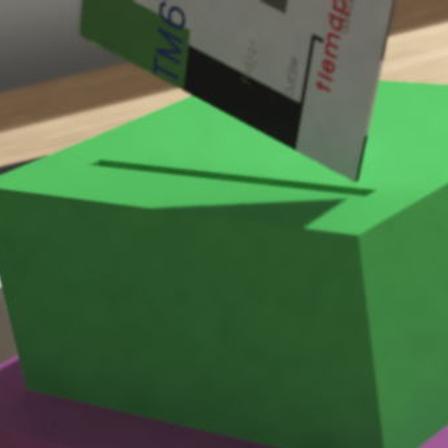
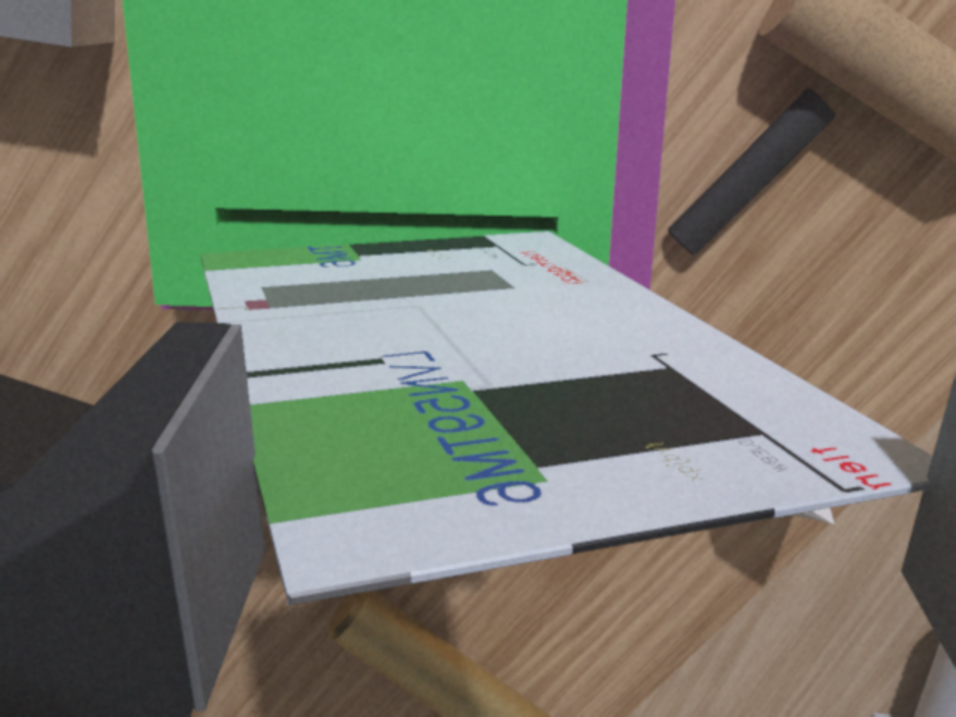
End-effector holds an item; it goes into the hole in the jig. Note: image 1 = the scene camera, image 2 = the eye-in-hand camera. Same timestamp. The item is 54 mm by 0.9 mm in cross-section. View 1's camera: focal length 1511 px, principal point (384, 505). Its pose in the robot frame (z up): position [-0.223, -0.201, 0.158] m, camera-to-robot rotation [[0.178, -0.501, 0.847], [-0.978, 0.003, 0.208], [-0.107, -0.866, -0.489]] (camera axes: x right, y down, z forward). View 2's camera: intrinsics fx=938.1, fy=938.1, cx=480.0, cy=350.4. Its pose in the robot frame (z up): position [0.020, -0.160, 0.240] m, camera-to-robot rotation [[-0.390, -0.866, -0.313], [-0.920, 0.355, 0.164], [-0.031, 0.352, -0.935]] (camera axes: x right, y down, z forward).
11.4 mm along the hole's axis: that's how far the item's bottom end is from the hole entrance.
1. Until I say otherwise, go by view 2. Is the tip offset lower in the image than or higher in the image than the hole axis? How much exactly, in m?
0.0010 m lower
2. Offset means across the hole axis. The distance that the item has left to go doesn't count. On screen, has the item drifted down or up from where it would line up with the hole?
Down
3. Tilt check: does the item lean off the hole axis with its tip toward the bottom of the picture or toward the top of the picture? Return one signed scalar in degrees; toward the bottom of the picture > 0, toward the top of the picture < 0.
0
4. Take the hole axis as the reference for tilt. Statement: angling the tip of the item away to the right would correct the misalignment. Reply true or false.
true
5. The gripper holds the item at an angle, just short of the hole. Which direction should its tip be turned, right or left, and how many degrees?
Right, 21 degrees
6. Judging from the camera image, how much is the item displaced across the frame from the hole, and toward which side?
1.1 mm toward the right
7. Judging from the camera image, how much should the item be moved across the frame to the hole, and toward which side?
1.1 mm toward the left
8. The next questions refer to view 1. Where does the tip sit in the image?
(213, 106)
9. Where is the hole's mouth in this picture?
(224, 176)
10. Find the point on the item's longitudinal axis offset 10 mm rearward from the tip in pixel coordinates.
(221, 44)
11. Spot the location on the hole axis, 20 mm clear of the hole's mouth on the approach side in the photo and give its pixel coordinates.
(202, 45)
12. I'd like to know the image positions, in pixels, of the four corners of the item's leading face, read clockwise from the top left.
(85, 39), (89, 38), (350, 177), (347, 179)
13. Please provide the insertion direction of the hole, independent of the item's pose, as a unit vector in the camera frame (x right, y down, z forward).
[0.11, 0.87, 0.49]
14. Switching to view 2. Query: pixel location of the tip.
(384, 244)
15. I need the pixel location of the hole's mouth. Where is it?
(386, 221)
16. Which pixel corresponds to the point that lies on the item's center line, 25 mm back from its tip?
(430, 291)
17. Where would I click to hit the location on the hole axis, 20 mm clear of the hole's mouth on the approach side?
(368, 252)
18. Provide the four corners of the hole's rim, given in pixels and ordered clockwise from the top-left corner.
(215, 207), (558, 216), (557, 234), (216, 225)
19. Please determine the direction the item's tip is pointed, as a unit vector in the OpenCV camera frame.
[-0.33, -0.34, 0.88]
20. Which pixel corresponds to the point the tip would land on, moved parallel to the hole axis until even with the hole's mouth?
(393, 227)
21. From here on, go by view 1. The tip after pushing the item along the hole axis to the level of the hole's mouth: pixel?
(225, 179)
